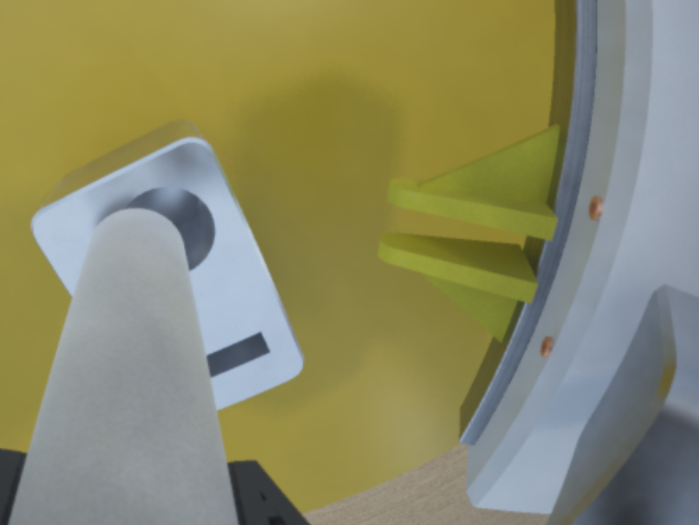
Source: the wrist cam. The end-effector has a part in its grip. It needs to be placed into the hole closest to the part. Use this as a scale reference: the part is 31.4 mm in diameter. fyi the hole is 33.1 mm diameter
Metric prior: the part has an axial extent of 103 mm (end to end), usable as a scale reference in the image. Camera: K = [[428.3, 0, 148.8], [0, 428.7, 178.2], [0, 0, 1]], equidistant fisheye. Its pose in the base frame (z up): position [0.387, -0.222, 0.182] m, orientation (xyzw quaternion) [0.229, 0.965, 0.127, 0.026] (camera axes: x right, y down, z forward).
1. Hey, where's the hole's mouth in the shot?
(166, 234)
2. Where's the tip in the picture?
(136, 253)
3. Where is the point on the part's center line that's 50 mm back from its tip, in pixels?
(131, 348)
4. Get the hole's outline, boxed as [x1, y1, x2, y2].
[117, 186, 215, 277]
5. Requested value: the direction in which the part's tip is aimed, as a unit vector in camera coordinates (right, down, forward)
[-0.01, -0.26, 0.97]
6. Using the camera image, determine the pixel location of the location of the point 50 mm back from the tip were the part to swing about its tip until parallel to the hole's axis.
(131, 348)
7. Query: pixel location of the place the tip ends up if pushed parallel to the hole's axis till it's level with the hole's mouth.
(136, 245)
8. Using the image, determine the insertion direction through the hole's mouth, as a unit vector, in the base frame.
[0.00, 0.00, -1.00]
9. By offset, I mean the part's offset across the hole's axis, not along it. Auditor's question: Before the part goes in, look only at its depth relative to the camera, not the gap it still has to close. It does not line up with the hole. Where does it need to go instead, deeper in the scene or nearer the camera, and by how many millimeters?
Nearer the camera, 3.9 mm
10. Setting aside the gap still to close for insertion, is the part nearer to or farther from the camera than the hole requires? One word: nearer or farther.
farther
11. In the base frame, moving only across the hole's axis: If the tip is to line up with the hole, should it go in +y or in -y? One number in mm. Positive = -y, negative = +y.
-0.8
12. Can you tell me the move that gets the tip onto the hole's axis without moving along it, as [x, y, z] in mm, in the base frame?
[-10.9, 0.8, 0.0]
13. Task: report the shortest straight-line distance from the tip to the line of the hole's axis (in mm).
10.9 mm
